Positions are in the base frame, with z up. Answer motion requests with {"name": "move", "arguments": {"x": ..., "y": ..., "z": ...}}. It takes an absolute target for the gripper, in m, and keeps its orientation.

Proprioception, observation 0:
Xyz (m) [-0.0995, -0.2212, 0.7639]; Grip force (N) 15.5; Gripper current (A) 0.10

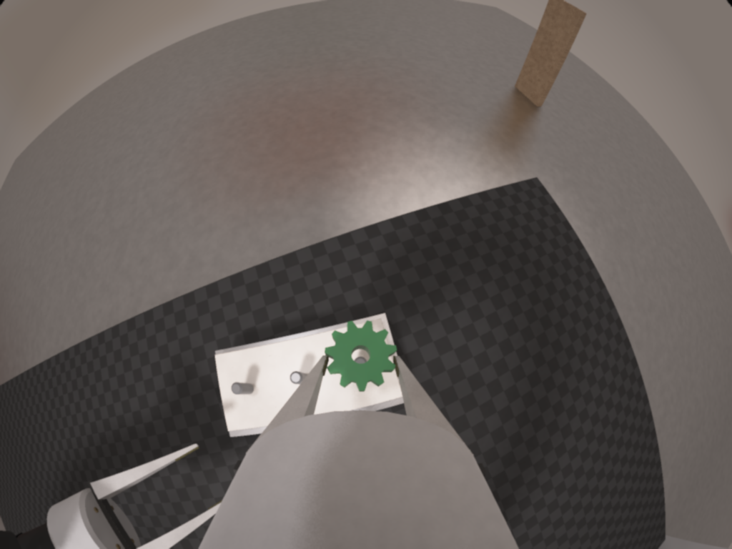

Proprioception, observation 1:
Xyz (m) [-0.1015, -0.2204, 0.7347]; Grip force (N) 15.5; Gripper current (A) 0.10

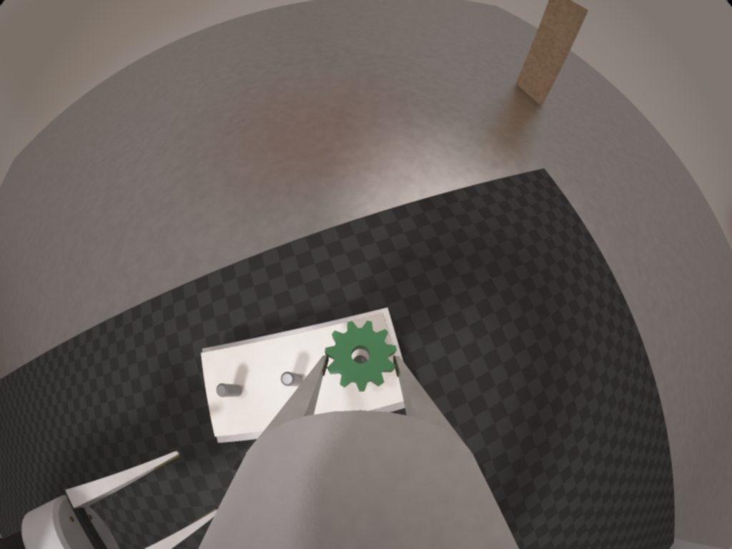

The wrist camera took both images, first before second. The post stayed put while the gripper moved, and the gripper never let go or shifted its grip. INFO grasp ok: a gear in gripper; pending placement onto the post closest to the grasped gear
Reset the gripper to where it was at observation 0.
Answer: {"name": "move", "arguments": {"x": -0.0995, "y": -0.2212, "z": 0.7639}}
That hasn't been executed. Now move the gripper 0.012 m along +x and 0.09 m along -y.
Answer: {"name": "move", "arguments": {"x": -0.0895, "y": -0.3104, "z": 0.7347}}
